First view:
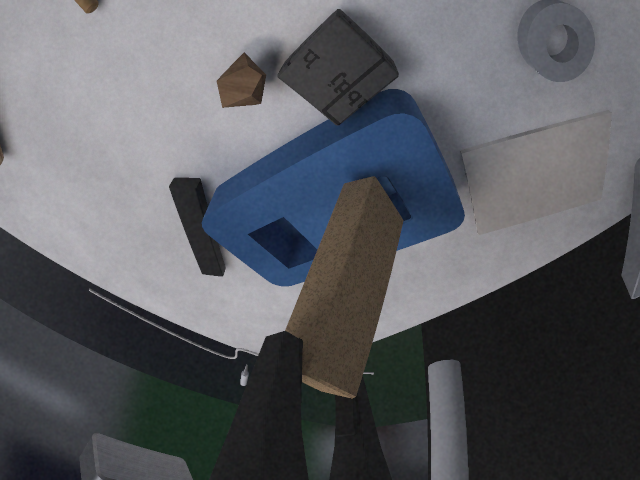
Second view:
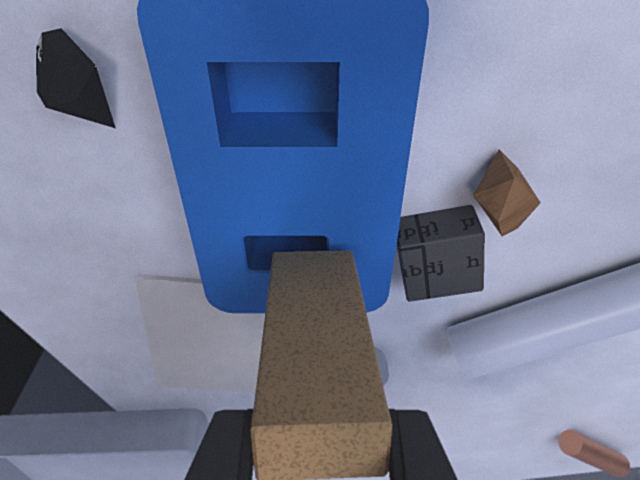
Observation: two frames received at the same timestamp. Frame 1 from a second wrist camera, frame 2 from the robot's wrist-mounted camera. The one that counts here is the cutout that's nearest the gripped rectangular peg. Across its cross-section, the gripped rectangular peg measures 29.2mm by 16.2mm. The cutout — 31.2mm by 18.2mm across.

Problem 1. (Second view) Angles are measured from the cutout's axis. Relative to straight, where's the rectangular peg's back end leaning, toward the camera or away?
It's leaning toward the camera.
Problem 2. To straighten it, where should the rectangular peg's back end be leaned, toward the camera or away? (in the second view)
It should be leaned away from the camera.
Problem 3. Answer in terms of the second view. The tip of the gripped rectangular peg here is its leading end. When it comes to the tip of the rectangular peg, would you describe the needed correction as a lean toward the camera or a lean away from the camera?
Toward
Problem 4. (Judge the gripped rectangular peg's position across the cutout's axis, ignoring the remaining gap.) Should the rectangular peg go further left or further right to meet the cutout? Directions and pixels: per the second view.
left
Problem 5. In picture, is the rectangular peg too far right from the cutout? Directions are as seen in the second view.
Yes
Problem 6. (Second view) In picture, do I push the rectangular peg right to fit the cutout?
No
